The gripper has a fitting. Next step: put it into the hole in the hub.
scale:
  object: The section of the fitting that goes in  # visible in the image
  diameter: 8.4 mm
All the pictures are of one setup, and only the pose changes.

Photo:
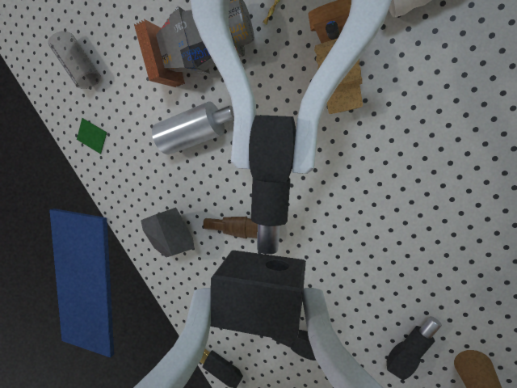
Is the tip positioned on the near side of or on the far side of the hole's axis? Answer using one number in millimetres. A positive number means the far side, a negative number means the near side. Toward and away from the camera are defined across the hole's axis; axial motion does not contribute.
6.9

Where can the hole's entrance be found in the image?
(277, 264)

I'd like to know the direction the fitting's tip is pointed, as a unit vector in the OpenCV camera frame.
[-0.04, 0.96, 0.27]

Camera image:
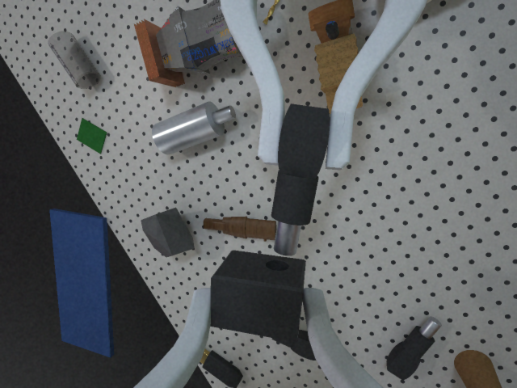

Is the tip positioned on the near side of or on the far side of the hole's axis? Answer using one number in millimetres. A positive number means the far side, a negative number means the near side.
-0.7

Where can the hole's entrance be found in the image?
(277, 264)

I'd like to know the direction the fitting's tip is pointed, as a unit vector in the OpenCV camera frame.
[-0.14, 0.96, 0.23]

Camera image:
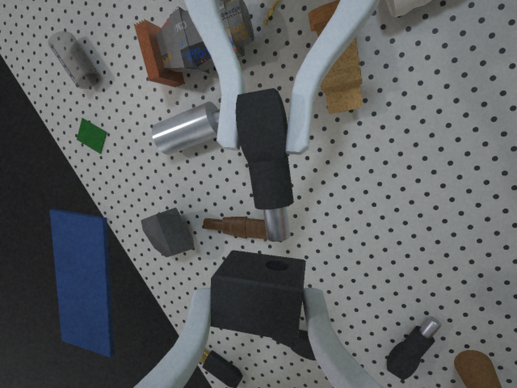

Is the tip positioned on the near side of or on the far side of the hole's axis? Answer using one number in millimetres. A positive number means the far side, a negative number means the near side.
-0.1

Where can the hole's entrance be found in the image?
(277, 264)

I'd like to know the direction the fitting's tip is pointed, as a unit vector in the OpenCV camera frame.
[0.15, 0.97, 0.19]

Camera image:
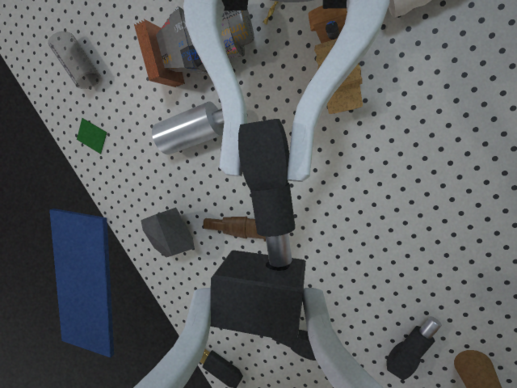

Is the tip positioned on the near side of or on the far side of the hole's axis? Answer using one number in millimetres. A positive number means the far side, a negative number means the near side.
-0.6

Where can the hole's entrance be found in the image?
(277, 264)

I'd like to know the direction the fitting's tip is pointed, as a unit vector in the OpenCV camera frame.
[0.15, 0.97, 0.19]

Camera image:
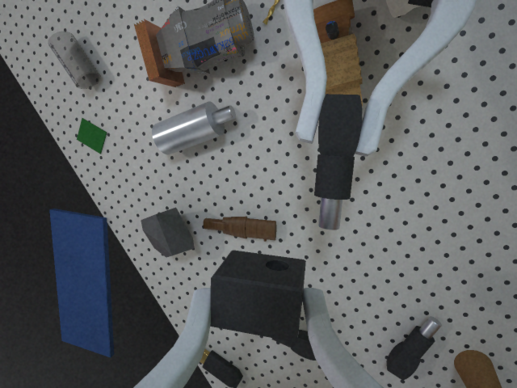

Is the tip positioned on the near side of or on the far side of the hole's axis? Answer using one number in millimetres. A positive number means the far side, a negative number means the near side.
15.8

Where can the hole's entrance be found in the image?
(277, 264)

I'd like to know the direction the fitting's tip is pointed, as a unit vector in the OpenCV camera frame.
[-0.06, 0.99, 0.16]

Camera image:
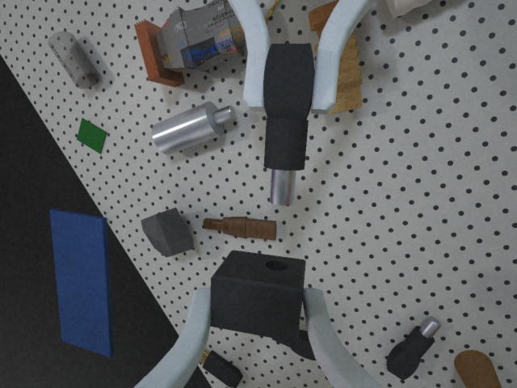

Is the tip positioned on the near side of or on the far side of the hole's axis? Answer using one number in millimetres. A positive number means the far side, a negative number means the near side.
0.0

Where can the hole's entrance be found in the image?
(277, 264)

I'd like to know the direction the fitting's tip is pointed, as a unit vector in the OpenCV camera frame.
[-0.05, 0.97, 0.22]

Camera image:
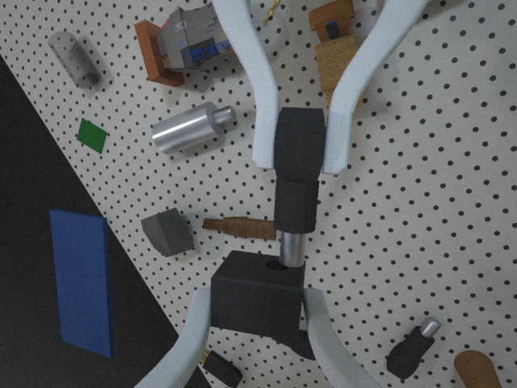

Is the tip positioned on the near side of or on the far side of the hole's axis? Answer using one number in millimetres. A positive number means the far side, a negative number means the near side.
-7.2

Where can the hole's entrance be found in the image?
(277, 264)

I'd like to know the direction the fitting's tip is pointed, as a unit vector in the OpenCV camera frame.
[-0.05, 0.98, 0.19]

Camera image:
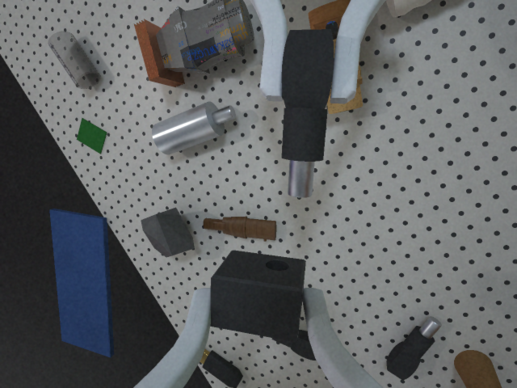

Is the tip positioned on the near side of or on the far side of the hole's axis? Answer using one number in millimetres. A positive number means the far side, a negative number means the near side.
-0.6

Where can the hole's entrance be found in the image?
(277, 264)

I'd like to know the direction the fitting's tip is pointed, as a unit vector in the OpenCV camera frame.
[-0.03, 0.97, 0.25]
